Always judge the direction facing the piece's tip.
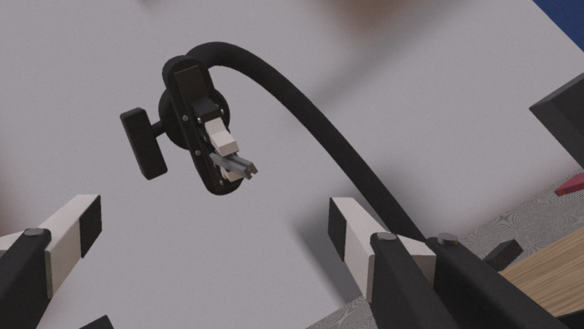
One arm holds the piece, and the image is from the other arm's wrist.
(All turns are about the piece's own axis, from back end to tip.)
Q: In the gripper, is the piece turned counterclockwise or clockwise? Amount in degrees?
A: counterclockwise, 16°
